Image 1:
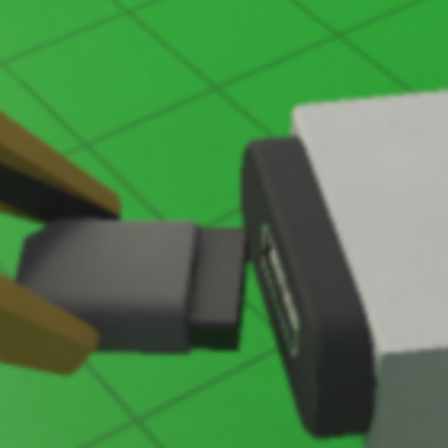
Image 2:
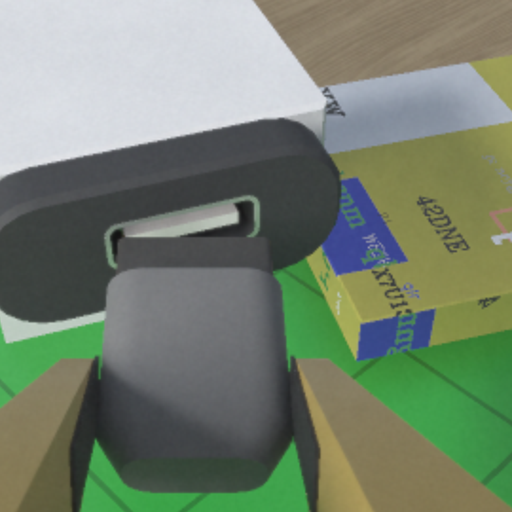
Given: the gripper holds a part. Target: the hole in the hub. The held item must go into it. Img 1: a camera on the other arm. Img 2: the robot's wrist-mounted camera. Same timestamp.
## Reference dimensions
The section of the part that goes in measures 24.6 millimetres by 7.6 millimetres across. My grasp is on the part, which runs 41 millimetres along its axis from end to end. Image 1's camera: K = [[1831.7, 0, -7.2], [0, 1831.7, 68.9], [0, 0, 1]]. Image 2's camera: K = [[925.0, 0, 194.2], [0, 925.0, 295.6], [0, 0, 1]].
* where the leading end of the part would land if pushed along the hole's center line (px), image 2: [183, 227]
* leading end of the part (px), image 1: [243, 288]
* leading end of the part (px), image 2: [194, 252]
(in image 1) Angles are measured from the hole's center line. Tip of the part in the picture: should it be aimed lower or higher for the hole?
higher
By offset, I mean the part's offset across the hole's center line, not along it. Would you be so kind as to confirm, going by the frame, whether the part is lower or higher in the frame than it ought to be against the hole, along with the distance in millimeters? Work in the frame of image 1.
Higher, 0.7 mm
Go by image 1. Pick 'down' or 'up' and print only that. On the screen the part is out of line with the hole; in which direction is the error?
up
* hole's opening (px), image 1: [279, 288]
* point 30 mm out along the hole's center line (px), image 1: [113, 306]
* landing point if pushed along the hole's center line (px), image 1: [279, 285]
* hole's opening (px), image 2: [184, 232]
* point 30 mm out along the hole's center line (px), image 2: [240, 358]
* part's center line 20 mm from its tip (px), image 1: [132, 285]
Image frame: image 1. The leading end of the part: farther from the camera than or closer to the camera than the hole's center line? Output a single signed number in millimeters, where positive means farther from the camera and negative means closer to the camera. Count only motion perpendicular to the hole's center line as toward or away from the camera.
-0.7
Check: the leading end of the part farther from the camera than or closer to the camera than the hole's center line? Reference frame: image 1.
closer
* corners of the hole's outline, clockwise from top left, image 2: [108, 230], [254, 198], [254, 234], [114, 266]
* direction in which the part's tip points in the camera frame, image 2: [0.00, -0.77, 0.64]
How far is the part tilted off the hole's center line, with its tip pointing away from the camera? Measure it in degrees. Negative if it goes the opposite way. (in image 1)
-16
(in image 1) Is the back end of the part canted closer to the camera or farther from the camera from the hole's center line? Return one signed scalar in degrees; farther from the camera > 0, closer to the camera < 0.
+16
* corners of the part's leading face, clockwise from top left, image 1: [247, 224], [250, 253], [239, 355], [236, 326]
